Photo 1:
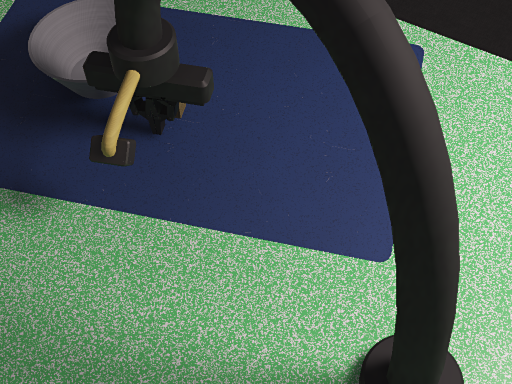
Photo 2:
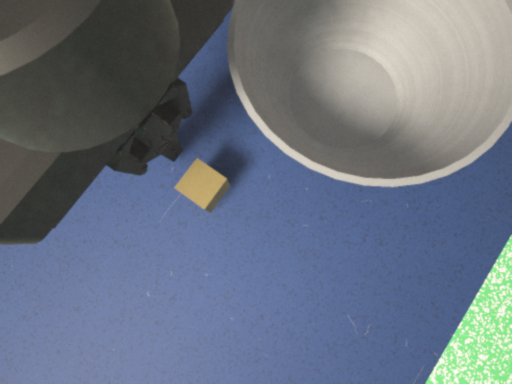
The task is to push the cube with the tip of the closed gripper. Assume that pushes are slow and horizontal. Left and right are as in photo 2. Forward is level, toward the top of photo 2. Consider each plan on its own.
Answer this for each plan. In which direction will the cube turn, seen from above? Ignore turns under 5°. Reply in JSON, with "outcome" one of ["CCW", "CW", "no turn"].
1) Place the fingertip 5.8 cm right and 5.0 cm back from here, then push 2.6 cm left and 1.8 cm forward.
{"outcome": "no turn"}
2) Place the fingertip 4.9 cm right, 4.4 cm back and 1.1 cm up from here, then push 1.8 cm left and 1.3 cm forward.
{"outcome": "no turn"}
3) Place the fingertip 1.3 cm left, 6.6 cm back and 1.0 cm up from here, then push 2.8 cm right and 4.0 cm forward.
{"outcome": "CW"}
